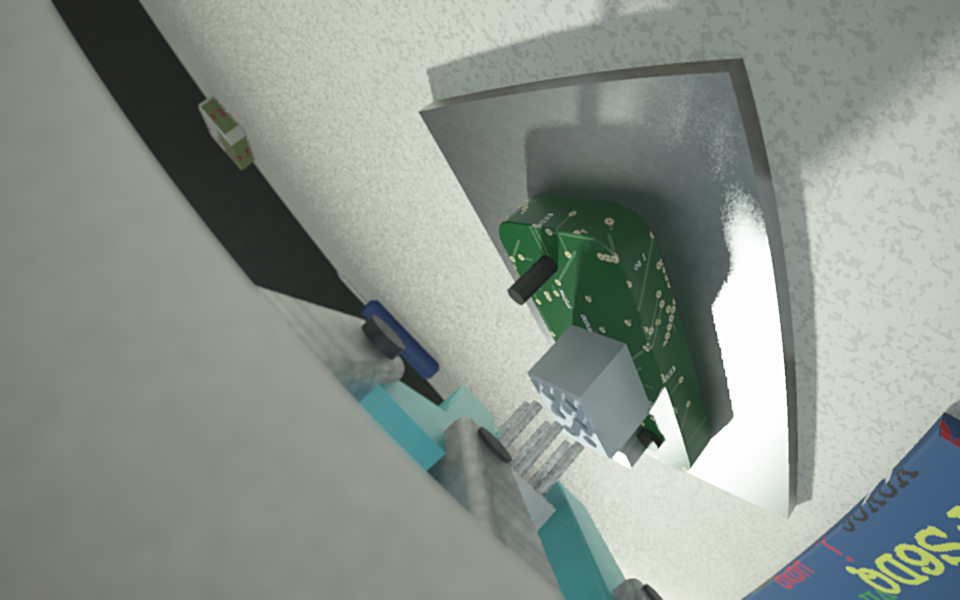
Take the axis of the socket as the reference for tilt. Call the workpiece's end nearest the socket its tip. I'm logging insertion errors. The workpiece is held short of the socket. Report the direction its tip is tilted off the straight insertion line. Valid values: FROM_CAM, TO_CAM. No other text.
TO_CAM
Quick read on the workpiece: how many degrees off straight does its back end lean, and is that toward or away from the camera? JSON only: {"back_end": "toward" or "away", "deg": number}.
{"back_end": "away", "deg": 2}
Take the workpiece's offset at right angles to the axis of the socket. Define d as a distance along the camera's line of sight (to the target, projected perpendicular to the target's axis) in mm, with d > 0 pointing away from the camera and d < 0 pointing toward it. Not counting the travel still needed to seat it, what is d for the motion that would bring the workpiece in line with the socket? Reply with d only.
-3.3
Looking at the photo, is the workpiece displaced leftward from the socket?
Yes
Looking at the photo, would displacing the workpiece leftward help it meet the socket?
No
